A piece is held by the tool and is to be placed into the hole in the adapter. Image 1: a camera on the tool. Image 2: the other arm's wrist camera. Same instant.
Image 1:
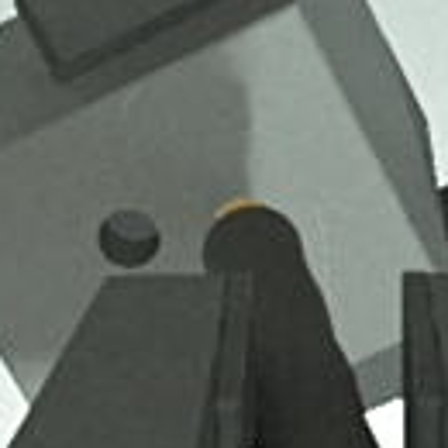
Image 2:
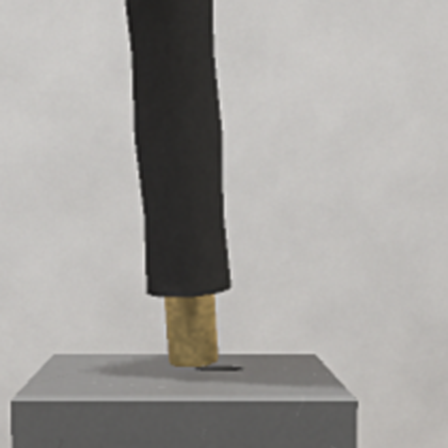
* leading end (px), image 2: [193, 361]
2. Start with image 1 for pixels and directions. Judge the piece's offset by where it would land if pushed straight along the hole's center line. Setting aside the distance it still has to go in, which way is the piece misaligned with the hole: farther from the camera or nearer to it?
Nearer
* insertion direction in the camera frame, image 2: [0.00, 0.98, 0.19]
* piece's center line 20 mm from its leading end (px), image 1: [277, 328]
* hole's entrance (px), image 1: [128, 238]
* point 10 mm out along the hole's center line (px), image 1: [117, 287]
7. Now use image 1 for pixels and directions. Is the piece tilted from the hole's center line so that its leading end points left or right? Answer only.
left
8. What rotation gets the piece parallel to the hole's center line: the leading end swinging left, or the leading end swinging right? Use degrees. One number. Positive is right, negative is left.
+8
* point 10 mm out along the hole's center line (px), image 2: [219, 254]
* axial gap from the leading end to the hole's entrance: 1.5 mm
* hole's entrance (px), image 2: [219, 368]
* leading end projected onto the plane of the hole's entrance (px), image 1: [243, 217]
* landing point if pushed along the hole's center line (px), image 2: [193, 379]
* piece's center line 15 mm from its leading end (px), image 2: [181, 177]
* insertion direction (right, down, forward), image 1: [-0.01, -0.34, 0.94]
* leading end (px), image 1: [242, 224]
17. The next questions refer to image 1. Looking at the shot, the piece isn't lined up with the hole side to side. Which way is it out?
Right
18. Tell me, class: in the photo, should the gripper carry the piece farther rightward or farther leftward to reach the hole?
It should carry it farther leftward.
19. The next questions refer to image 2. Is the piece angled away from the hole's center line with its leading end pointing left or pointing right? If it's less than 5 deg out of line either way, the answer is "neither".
neither
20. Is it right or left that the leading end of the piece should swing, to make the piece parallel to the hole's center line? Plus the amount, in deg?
4 deg left
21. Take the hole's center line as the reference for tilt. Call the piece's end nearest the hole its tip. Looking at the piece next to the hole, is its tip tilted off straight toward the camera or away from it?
Its tip is tilted off away from the camera.
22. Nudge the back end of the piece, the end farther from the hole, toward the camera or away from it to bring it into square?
Away from it
